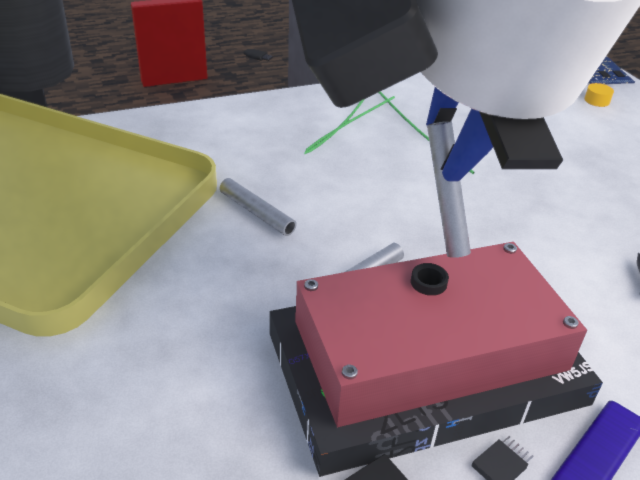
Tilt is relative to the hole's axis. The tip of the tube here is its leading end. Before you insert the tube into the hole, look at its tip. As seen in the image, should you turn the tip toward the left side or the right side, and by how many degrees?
The left side, 20 degrees
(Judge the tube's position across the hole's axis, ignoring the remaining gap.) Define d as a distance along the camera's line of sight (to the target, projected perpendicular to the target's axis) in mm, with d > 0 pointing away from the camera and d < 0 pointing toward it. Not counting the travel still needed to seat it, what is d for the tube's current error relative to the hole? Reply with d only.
6.4
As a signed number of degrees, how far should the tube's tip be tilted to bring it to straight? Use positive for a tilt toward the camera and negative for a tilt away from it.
-22°
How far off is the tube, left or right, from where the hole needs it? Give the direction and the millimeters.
10.8 mm right
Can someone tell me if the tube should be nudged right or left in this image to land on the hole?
It should be nudged left.
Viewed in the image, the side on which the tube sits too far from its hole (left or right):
Right
